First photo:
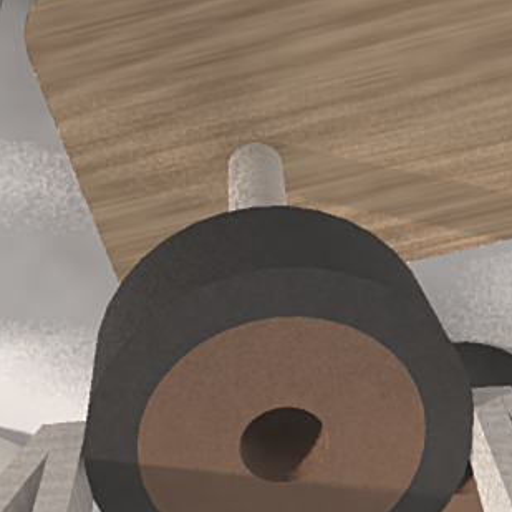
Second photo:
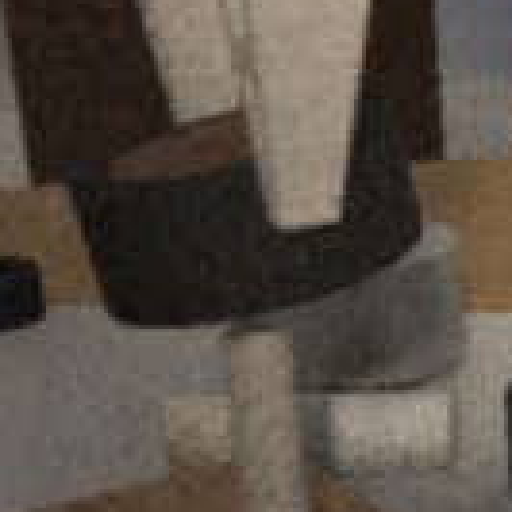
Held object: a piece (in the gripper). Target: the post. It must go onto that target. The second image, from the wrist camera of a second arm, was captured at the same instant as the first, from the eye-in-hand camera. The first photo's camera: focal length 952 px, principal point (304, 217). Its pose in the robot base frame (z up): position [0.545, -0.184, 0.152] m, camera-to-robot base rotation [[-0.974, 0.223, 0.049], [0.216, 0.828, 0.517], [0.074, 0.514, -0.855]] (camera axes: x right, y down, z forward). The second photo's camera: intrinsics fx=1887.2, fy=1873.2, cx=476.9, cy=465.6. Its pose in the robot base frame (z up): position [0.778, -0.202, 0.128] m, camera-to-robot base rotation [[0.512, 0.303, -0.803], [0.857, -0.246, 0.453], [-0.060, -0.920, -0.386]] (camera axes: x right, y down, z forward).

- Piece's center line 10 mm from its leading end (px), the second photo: (245, 197)
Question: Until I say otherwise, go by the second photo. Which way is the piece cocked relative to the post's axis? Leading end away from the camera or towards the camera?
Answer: Towards
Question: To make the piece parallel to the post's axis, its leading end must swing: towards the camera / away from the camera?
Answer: Away
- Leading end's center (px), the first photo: (268, 360)
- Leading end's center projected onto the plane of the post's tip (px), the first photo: (265, 326)
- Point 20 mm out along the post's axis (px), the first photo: (271, 417)
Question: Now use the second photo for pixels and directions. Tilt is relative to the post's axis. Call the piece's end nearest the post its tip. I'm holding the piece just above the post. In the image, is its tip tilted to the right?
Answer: Yes
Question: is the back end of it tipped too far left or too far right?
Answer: left
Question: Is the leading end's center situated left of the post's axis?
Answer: No
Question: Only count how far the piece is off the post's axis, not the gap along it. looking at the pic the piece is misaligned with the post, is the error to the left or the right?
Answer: to the right
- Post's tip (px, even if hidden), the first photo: (264, 311)
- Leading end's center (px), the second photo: (266, 270)
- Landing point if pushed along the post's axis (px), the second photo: (271, 322)
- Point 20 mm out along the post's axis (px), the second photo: (237, 177)
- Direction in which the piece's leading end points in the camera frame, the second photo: [0.22, 0.90, 0.37]
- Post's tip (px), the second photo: (254, 326)
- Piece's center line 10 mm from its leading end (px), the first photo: (276, 405)
